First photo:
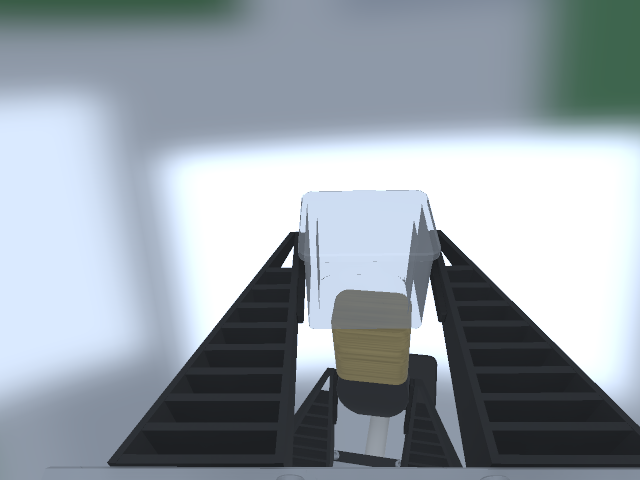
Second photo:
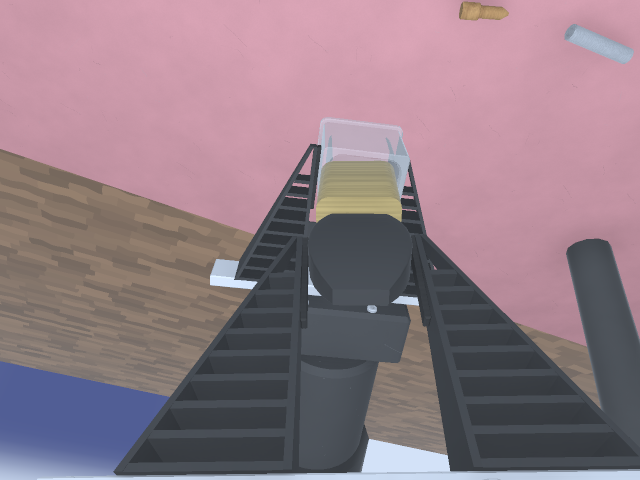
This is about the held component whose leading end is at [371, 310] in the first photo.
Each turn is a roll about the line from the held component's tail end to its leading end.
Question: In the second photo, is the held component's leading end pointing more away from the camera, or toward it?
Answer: Away

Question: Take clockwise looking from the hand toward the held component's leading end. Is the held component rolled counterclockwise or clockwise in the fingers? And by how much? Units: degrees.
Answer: 0°
